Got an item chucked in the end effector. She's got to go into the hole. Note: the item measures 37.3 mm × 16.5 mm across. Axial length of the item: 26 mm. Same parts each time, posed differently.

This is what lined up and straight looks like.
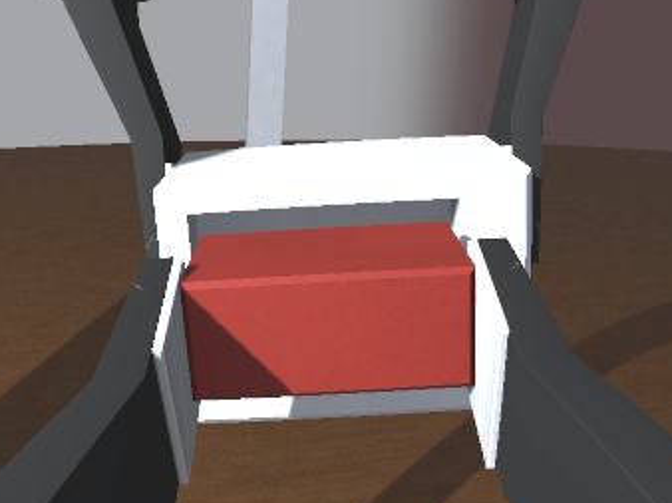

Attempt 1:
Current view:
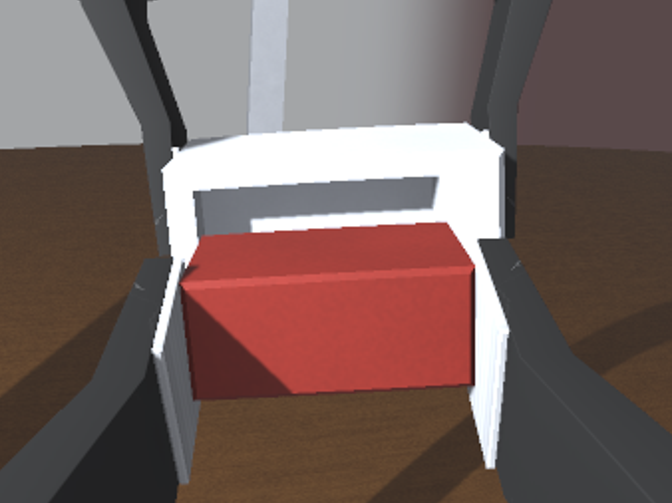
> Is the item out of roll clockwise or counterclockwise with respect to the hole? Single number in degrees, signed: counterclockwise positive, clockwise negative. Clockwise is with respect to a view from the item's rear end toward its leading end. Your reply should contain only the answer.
0

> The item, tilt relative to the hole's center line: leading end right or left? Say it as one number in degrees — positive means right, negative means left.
0

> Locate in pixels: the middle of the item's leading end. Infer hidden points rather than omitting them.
(327, 278)

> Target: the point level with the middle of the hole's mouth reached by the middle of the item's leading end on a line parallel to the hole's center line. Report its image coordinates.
(325, 247)

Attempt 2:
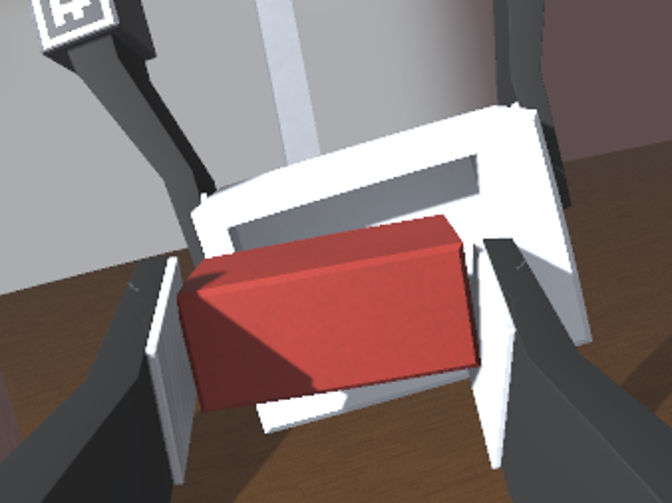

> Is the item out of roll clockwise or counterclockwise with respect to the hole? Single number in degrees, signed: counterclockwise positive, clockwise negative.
-6

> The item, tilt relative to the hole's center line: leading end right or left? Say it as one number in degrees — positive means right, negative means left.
+1

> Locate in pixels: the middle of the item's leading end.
(333, 286)

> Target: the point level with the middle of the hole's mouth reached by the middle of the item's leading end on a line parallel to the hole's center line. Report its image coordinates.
(333, 274)

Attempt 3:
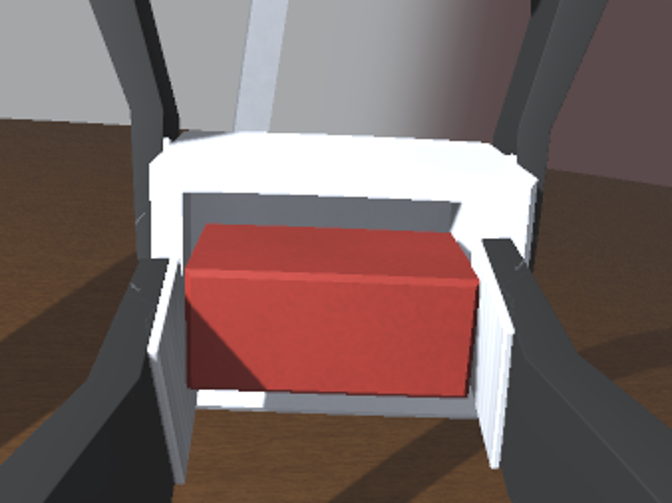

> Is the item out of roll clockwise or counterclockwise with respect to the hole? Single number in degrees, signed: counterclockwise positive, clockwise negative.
0

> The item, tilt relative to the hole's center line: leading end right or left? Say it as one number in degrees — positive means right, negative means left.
0

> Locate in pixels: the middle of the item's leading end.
(326, 278)

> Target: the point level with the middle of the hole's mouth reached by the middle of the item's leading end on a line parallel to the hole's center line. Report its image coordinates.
(326, 277)

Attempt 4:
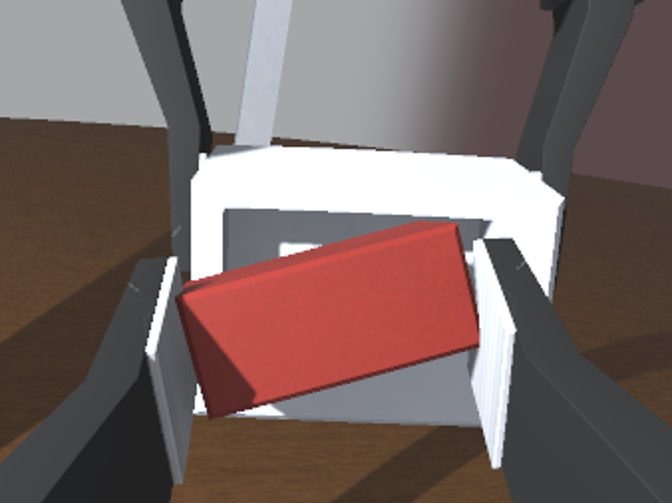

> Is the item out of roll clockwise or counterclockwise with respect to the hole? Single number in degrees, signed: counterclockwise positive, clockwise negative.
+16

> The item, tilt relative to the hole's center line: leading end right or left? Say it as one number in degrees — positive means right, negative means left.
-6

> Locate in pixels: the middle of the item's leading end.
(316, 301)

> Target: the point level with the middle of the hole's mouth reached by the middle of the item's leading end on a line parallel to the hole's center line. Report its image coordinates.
(316, 292)

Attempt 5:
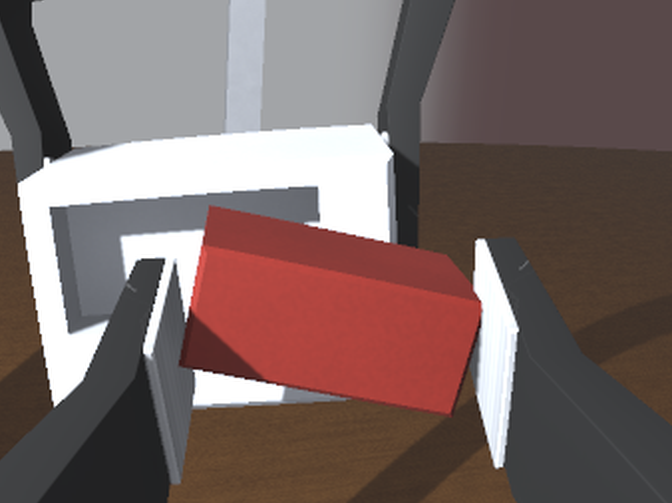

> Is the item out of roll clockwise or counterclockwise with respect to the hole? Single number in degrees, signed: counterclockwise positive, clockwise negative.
-17

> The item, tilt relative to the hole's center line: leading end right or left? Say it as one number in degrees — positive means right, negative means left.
-3

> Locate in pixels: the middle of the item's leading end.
(317, 279)

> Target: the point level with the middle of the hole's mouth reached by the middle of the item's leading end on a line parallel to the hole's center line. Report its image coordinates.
(317, 274)

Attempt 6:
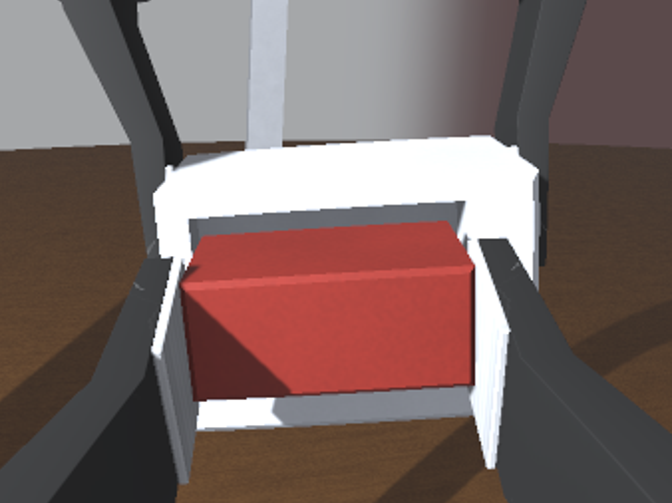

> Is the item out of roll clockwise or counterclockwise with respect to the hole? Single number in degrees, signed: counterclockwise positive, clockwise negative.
0

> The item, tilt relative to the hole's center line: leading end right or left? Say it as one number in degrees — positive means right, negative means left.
0

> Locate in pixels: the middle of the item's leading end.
(328, 278)

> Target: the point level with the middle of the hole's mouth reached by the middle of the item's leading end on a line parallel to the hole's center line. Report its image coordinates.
(328, 277)

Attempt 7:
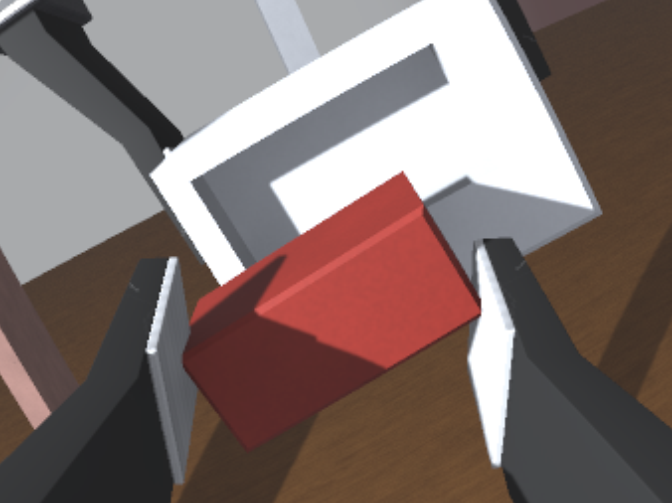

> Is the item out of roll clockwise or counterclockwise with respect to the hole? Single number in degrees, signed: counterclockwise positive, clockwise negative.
+3

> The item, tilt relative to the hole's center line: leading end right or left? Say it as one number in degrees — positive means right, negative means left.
-1

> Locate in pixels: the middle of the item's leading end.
(327, 278)

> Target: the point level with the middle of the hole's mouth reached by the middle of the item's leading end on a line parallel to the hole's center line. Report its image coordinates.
(327, 272)
